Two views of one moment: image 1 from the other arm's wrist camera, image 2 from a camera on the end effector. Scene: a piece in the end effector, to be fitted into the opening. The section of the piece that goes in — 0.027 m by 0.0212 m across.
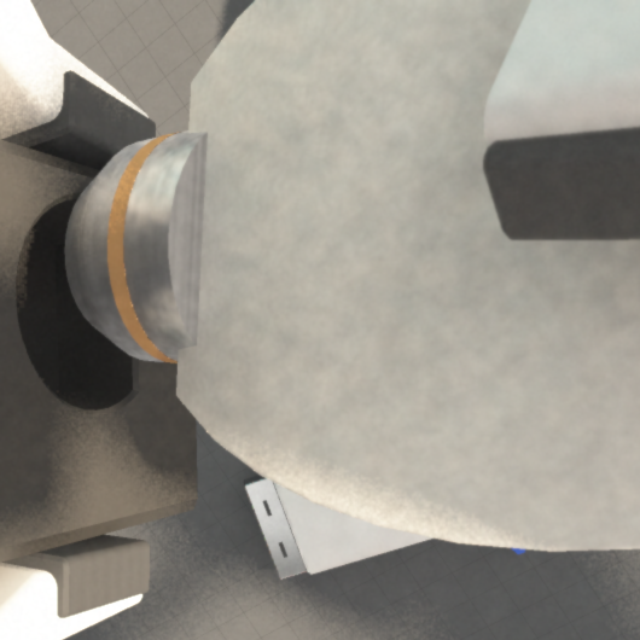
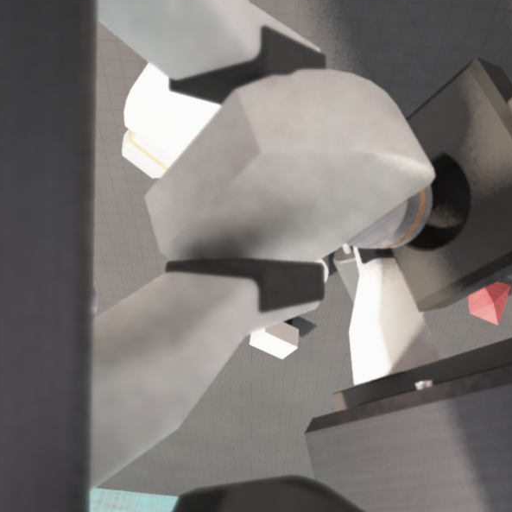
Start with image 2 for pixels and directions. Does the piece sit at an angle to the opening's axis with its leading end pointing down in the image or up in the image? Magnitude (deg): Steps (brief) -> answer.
Leading end at (398, 201)
50 mm back along its center line: (276, 186)
If it were straight, that would be at (261, 193)
The difference has a component of 7.4 px up in the image
At about 4.54 px/mm, that's 7.4 / 4.54 = 1.6 mm
Its rear end leans asin(1.6 / 50) = 2° that way, so its leading end points down in the image
Final answer: Down, 2 deg
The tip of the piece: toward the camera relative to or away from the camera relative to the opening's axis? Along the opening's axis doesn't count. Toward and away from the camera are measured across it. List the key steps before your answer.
Image 2: leading end at (398, 201), opening at (423, 200)
Image 1: leading end at (120, 257), opening at (97, 305)
Let g be the gap along the axis, d the offset away from image 2's camera, and s the offset downward in image 2
s ≈ 0.7 mm
In image 2 it looks 6.9 mm out along the axis: 0.56 g + 0.83 d = 6.9
In image 1 it looks -5.9 mm across the axis (down is positive): -0.73 d - 0.69 s = -5.9
Solving: g = 1.3 mm, d = 7.4 mm
Final answer: Away
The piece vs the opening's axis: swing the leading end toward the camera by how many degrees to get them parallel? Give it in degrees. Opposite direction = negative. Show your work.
If it were straight, the piece would be seen about 37° from end-on
It's seen about 31° from end-on
Its rear end leans 37 - 31 = 6° toward the camera, so its leading end points away from the camera
Final answer: 6
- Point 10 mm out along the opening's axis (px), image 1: (159, 297)
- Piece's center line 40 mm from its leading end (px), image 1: (447, 233)
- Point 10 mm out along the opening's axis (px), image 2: (401, 199)
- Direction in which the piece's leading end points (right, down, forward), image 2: [0.69, 0.04, 0.72]
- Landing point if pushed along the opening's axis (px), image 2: (401, 201)
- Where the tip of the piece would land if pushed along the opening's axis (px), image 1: (113, 258)
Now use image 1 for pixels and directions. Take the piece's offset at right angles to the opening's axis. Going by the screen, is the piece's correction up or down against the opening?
The correction is down on the screen.
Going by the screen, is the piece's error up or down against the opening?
The error is up on the screen.
